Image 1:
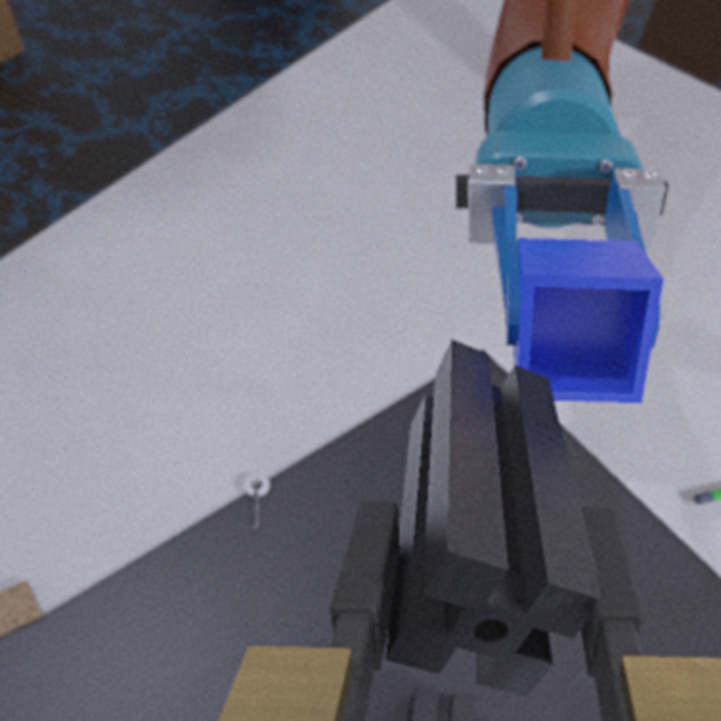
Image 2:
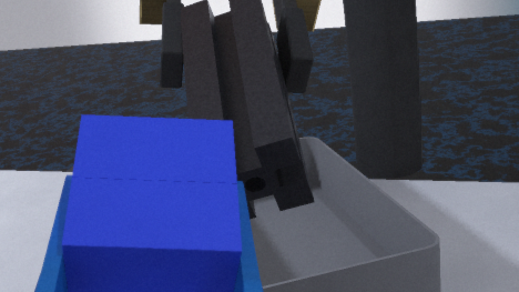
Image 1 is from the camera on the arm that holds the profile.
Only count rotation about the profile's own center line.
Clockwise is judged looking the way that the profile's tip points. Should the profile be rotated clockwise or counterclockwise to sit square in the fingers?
counterclockwise

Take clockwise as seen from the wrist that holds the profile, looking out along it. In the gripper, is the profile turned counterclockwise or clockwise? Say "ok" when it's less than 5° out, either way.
clockwise

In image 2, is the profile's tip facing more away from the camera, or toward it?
toward

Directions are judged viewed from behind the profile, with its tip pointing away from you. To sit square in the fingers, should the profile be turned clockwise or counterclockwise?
counterclockwise

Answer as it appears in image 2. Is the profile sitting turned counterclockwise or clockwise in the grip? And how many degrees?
counterclockwise, 23°
